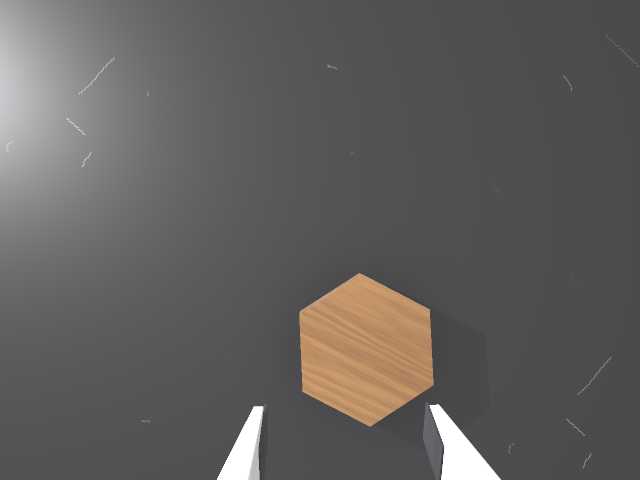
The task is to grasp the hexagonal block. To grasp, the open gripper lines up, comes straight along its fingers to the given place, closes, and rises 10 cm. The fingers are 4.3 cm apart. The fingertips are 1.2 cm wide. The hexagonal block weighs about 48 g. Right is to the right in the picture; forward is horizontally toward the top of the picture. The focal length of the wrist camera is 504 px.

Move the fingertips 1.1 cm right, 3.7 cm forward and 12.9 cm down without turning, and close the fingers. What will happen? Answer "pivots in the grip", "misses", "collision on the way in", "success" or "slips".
collision on the way in

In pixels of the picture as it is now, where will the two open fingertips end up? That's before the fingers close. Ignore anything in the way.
(307, 270) and (388, 270)

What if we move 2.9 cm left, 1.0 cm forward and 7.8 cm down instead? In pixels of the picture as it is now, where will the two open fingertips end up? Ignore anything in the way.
(214, 338) and (315, 337)

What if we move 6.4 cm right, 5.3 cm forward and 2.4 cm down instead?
(470, 231) and (600, 230)

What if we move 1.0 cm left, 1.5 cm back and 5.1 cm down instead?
(251, 417) and (366, 416)

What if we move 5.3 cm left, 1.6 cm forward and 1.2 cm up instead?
(50, 373) and (224, 372)
